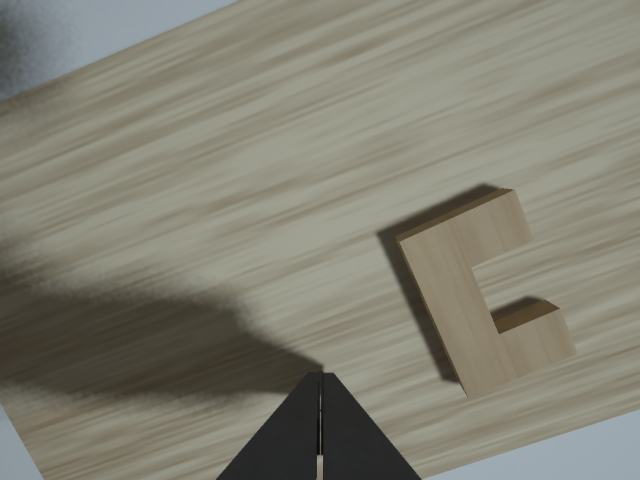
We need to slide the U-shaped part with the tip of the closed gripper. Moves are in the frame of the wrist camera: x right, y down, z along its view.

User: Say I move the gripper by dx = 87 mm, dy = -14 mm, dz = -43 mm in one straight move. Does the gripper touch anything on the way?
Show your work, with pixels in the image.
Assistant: Path of the gripper's tip: [320, 386] to [586, 391]
Height above the table: 4 mm to 43 mm
Nothing is in the way.
Answer: No.

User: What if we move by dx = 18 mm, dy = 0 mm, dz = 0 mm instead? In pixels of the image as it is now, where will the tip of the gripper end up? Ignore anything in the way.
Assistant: [361, 386]

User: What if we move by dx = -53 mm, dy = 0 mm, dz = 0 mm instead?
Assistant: [197, 386]
